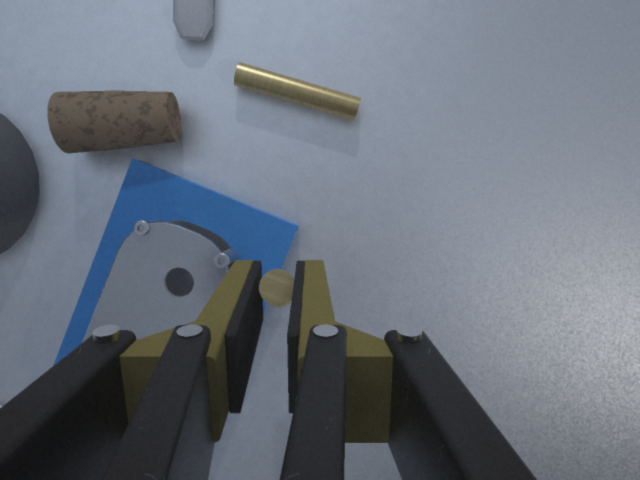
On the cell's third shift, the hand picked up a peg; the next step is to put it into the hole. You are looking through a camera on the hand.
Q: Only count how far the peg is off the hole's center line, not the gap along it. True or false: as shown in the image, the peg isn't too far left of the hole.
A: True
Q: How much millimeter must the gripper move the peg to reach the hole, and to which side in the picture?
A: 36.0 mm to the left
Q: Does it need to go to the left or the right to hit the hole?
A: left
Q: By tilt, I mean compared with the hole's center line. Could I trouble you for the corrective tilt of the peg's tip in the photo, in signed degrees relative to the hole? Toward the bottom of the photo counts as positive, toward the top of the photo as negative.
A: -13°
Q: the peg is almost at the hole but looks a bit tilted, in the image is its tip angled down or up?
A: its tip is angled down.
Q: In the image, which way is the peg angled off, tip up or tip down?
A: Tip down
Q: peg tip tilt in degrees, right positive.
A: -4
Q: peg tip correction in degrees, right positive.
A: 4
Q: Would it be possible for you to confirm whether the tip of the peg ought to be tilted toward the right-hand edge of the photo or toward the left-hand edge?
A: It ought to be tilted toward the right-hand edge.
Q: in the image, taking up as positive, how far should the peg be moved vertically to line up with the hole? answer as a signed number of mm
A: +4.4 mm
